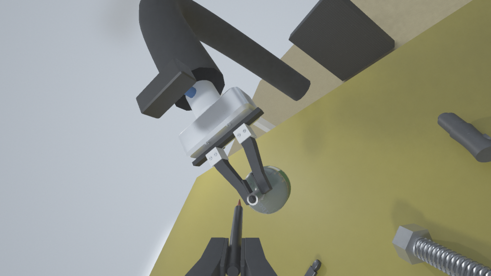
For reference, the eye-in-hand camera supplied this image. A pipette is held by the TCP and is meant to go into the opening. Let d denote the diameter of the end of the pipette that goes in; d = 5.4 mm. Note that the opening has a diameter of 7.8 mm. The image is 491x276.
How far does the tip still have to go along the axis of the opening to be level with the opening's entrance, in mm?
Hard to tell from this far: about 0 to 12 mm. A closer look would settle it.
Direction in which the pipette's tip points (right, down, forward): [0.00, -0.04, 1.00]
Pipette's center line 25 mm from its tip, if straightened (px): (229, 206)
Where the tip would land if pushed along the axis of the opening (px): (240, 198)
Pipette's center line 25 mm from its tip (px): (238, 209)
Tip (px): (239, 199)
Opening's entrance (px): (252, 199)
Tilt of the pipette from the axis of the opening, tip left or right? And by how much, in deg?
19° left
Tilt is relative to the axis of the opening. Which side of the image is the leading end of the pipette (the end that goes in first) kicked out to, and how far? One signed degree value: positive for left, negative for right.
19°
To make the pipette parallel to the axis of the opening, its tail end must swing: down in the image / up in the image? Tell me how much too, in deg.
5° up
